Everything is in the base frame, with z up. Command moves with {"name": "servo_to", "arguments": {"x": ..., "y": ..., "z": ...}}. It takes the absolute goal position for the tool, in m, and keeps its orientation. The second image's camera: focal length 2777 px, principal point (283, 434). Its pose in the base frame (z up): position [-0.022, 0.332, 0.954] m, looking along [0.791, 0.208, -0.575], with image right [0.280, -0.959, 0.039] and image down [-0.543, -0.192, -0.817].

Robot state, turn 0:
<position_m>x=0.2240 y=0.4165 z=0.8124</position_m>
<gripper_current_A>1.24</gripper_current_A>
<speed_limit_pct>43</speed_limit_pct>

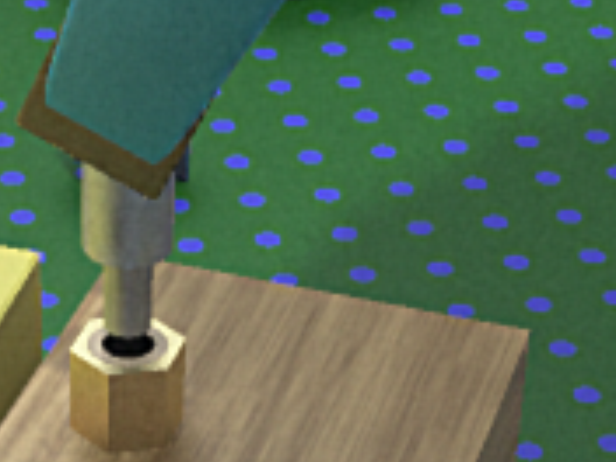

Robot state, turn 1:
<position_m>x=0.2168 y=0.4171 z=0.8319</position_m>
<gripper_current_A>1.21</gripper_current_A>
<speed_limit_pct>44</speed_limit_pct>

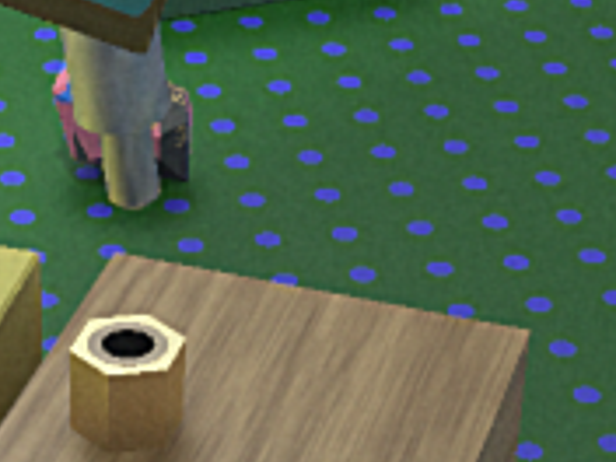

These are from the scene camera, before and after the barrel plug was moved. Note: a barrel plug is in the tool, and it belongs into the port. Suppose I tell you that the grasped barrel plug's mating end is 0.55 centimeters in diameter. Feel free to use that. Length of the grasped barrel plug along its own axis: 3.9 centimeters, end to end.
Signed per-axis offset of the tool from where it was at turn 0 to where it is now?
x=-0.0072 y=0.0006 z=0.0195
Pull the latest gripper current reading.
1.21 A
